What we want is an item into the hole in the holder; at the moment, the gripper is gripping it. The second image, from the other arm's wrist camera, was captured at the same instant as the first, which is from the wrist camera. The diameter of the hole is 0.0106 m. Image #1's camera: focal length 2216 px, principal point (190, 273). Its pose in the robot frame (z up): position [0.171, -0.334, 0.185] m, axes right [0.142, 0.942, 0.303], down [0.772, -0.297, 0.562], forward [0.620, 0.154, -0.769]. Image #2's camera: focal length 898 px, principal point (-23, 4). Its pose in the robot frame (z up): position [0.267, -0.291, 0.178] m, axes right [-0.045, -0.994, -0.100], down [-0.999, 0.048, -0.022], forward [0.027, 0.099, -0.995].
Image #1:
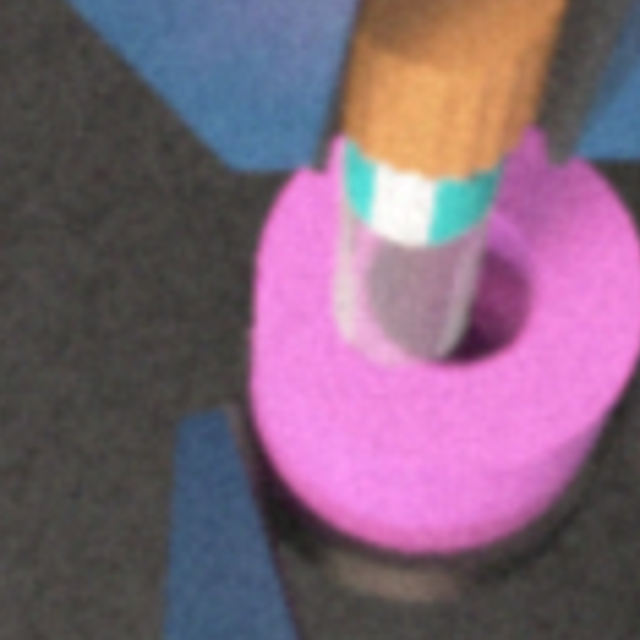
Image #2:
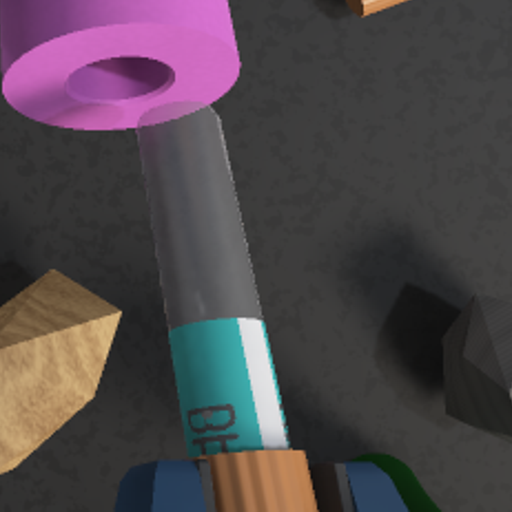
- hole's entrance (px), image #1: (452, 283)
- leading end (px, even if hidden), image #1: (399, 309)
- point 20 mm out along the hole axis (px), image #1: (489, 148)
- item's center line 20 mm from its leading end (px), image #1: (420, 173)
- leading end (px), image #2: (176, 116)
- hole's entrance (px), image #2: (119, 82)
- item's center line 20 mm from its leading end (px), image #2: (215, 325)
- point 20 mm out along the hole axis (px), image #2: (143, 274)
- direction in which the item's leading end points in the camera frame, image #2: [-0.05, -0.85, 0.52]
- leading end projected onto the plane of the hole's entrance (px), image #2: (168, 69)
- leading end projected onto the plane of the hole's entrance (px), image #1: (393, 339)

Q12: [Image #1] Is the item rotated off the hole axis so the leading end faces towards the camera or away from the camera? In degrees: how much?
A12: 0.7° away

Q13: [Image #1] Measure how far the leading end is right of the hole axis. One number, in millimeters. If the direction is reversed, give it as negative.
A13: -2.7

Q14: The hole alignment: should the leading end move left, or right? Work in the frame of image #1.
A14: right

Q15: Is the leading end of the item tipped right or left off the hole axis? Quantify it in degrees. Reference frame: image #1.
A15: 1.4° right

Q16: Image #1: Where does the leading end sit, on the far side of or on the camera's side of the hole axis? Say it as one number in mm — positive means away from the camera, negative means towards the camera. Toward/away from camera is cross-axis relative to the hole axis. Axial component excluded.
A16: -4.7

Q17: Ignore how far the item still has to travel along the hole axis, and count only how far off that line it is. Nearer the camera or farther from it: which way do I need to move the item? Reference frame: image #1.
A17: Farther from it.

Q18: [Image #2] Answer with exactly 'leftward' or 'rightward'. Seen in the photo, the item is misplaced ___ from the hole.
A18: rightward

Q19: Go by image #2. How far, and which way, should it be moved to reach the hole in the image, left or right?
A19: 5.1 mm left
